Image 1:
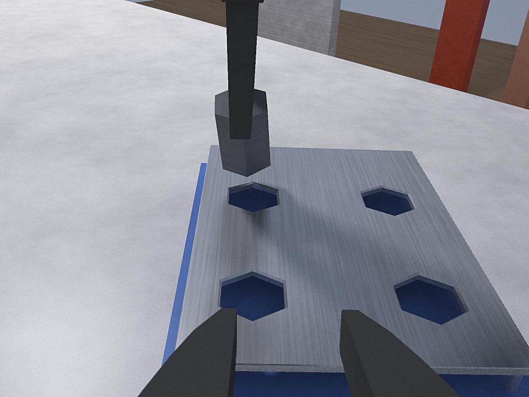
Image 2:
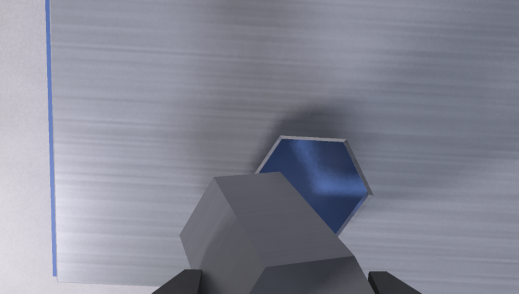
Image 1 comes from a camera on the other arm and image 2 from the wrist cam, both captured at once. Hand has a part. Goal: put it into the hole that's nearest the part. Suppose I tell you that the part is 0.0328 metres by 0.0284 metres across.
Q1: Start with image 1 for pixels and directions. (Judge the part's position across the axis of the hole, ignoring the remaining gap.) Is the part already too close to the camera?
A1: No
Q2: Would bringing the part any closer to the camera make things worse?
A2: No
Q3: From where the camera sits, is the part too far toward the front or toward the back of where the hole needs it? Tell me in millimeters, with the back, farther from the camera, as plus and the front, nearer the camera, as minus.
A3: +17 mm
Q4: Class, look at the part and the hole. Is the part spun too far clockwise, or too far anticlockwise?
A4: anticlockwise
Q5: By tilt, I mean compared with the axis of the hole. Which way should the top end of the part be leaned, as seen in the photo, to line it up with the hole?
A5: Right
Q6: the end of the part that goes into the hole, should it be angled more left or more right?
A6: left
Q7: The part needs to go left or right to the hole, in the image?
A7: Right
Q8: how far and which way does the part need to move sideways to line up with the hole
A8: 5 mm right
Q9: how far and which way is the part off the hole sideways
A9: 5 mm left
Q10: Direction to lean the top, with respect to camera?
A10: Away from the camera.
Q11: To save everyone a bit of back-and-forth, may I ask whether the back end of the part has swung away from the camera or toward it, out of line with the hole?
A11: Toward
